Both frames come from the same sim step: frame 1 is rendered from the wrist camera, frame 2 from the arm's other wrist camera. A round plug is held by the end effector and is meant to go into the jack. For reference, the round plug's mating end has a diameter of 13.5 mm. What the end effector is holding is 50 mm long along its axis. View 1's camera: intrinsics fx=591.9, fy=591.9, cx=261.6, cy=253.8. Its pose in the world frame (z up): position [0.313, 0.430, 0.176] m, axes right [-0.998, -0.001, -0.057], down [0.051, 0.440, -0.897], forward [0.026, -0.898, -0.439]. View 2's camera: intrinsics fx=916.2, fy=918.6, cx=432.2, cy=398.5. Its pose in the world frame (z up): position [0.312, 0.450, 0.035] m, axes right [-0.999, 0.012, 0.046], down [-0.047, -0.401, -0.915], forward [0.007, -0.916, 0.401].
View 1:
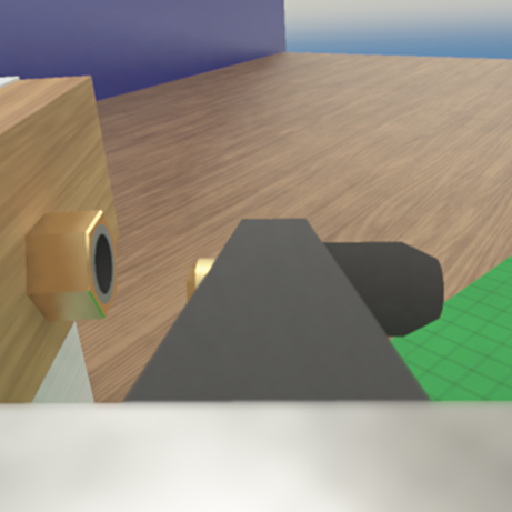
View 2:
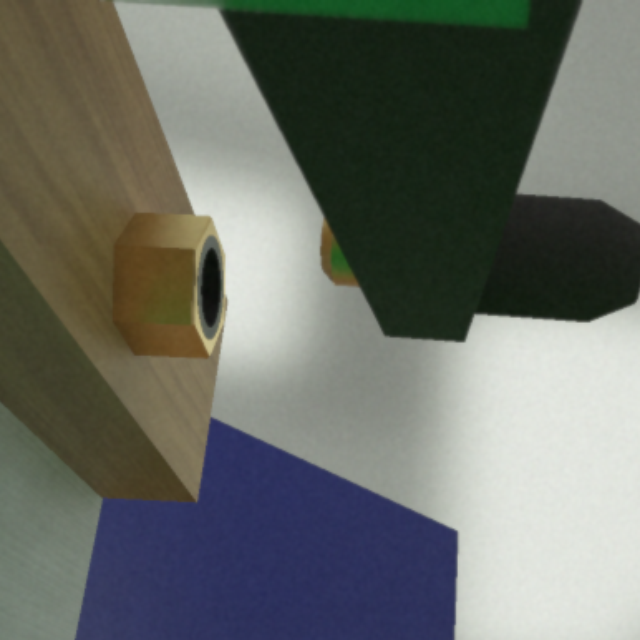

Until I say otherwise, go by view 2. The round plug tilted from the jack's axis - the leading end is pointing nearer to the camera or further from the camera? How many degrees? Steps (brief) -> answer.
If it were straight, the round plug would be seen about 83° from end-on
It's seen about 81° from end-on
Its tail end leans 83 - 81 = 2° nearer to the camera, so its leading end points further from the camera
So: further, 2°
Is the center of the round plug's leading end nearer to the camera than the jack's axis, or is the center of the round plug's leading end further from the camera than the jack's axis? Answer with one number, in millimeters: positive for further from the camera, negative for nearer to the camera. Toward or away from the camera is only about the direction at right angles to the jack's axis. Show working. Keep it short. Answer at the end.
View 2: leading end at [325, 242], jack at [211, 287]
View 1: leading end at [189, 291], jack at [103, 264]
Let g be the gap along the axis, d the offset away from view 2's camera, and s the offset downward in view 2
s ≈ -8.4 mm
In view 2 it looks 17.7 mm out along the axis: 0.97 g + 0.25 d + 0.01 s = 17.7
In view 1 it looks 6.4 mm across the axis (down is positive): -0.84 d + 0.54 s = 6.4
Solving: g = 21.7 mm, d = -13.0 mm
So: -13.0
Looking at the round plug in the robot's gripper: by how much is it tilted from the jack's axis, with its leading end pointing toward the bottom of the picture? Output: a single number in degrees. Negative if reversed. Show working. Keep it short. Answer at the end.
Leading end at [325, 242]
50 mm back along its center line: [637, 264]
If it were straight, that would be at [635, 256]
The difference has a component of 8.5 px toward the bottom of the picture
At about 6.35 px/mm, that's 8.5 / 6.35 = 1.3 mm
Its tail end leans asin(1.3 / 50) = 1° that way, so its leading end points toward the top of the picture
So: -1
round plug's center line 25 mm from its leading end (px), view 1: [312, 289]
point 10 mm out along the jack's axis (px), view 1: [147, 261]
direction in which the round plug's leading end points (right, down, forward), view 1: [-1.00, 0.01, 0.02]
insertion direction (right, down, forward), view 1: [-1.00, 0.05, 0.03]
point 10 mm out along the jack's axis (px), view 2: [267, 290]
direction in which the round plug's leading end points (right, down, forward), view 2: [-1.00, -0.08, 0.03]
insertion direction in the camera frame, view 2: [-1.00, -0.05, 0.01]
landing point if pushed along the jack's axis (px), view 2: [191, 236]
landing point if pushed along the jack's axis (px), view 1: [85, 296]
